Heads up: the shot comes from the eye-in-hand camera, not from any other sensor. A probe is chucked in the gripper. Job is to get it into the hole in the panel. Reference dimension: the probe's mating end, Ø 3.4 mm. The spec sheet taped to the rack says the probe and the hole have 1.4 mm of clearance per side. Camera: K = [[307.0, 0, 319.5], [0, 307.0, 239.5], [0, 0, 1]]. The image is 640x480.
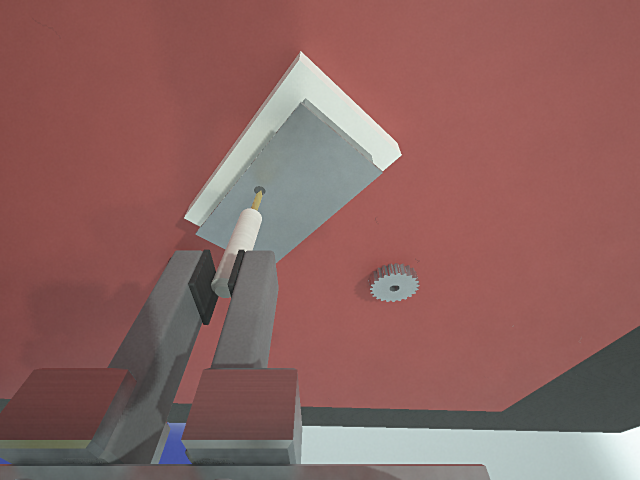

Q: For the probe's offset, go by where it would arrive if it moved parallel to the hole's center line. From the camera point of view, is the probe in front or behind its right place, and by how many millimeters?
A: In front, 2.2 mm
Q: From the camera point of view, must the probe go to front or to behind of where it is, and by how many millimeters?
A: To behind, 2.2 mm
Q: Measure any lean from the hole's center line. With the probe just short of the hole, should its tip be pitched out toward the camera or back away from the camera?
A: Out toward the camera
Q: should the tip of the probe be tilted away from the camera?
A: no
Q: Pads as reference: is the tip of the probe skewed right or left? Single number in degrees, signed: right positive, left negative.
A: 2
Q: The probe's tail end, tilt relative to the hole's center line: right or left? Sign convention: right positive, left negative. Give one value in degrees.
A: -4
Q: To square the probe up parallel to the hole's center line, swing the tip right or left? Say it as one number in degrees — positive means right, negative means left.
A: -4
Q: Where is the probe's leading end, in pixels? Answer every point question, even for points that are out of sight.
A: [260, 190]
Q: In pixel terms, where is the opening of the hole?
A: [259, 190]
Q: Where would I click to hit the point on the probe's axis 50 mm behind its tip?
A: [238, 253]
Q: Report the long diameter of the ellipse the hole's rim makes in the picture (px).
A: 12 px
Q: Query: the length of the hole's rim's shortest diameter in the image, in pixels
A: 9 px
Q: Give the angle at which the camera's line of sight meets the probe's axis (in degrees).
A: 32 degrees
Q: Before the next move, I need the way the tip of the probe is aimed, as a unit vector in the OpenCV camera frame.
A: [0.03, -0.62, 0.78]
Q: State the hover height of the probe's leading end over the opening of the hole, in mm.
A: 2.6 mm
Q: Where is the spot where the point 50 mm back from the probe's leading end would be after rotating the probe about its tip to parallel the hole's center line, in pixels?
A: [244, 263]
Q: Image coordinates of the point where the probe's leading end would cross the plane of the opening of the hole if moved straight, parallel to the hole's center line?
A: [261, 188]
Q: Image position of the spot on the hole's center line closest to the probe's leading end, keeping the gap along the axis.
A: [259, 193]
